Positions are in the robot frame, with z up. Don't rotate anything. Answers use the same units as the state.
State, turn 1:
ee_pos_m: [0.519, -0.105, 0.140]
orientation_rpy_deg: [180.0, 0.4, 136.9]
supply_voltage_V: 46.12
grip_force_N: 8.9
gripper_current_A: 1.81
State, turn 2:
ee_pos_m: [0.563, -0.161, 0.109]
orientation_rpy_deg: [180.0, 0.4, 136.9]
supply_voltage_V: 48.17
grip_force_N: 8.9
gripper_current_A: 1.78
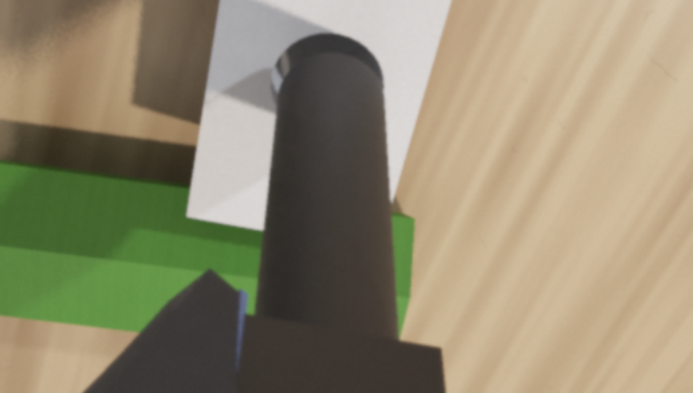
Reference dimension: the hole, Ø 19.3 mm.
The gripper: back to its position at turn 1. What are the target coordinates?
[0.519, -0.105, 0.140]
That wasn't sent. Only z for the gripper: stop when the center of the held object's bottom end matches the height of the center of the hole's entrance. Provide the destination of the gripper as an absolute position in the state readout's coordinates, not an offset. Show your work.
Now at [0.563, -0.161, 0.109]
Move by [0.000, 0.000, -0.007]
x: 0.563 + 0.000 = 0.563
y: -0.161 + 0.000 = -0.161
z: 0.109 - 0.007 = 0.102
Answer: [0.563, -0.161, 0.102]
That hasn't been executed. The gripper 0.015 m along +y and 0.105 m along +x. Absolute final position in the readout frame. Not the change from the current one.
[0.668, -0.146, 0.109]
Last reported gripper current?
1.78 A
